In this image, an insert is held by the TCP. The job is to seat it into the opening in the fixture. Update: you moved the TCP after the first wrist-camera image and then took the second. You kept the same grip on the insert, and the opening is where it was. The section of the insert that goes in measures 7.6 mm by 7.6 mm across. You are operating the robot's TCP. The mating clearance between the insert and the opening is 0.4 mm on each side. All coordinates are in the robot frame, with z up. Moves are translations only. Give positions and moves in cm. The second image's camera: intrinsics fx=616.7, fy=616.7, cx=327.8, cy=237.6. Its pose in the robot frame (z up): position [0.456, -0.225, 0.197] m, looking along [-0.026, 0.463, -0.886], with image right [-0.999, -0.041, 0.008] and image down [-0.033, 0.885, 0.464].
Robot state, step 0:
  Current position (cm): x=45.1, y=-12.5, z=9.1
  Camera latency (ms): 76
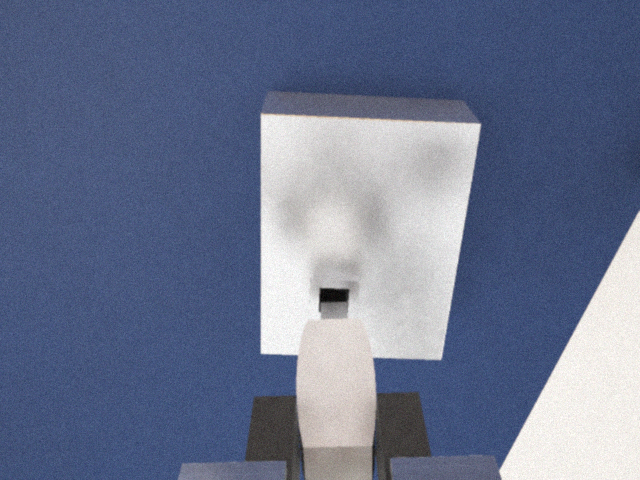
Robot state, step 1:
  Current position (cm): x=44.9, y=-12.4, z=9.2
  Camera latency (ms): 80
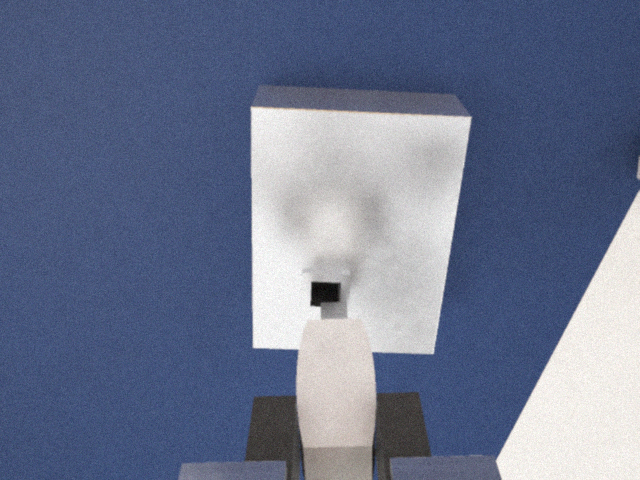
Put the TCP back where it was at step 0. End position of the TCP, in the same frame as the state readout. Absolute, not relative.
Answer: x=45.1, y=-12.5, z=9.1
